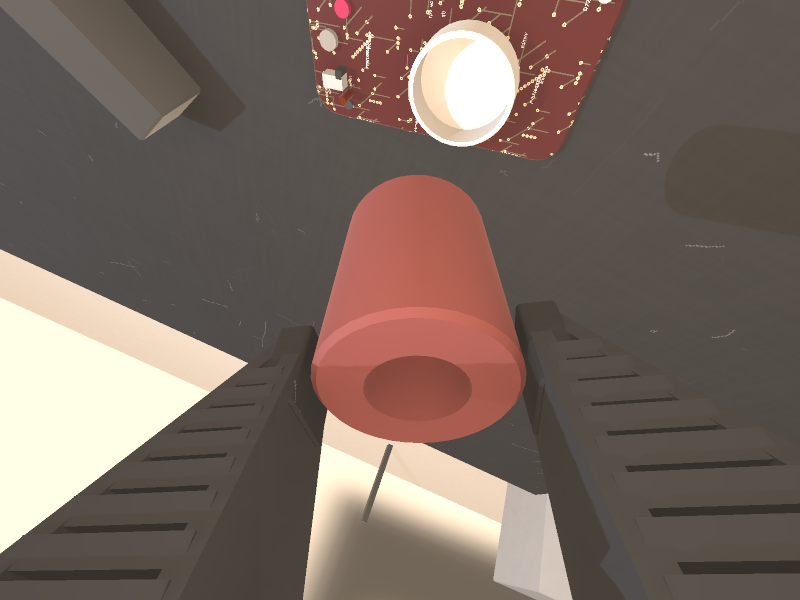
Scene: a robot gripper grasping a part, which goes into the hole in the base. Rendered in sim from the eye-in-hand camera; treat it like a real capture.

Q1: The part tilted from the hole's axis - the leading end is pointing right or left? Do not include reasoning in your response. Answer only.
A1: Left
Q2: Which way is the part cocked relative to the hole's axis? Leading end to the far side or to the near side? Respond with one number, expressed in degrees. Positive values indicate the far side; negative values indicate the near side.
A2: +17
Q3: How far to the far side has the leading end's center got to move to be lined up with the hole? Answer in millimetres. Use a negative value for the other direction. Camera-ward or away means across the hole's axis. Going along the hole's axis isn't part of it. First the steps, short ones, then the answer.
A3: Leading end at (416, 240), hole at (459, 95)
Gap along the axis ≈ 77.5 mm
Pushed straight in, it lands at (474, 111)
Its miss has a component of 6.8 px to the far side
Scale that way ≈ 2.65 px/mm
Offset = 6.8 / 2.65 = 2.6 mm
Final answer: -2.6
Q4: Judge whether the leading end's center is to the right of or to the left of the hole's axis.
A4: Right
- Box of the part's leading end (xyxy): [349, 174, 483, 292]
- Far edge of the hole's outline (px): (439, 136)
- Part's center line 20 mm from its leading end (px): (416, 286)
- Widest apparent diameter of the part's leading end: 135 px
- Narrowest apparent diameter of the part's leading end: 117 px
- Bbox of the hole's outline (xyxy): [412, 37, 509, 142]
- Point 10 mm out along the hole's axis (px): (452, 106)
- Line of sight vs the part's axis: 31°
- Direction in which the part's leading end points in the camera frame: [0.03, -0.65, 0.76]
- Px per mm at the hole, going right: 2.6
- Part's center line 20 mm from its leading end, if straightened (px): (391, 295)
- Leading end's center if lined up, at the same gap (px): (391, 220)
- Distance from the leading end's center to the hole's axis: 8.8 mm
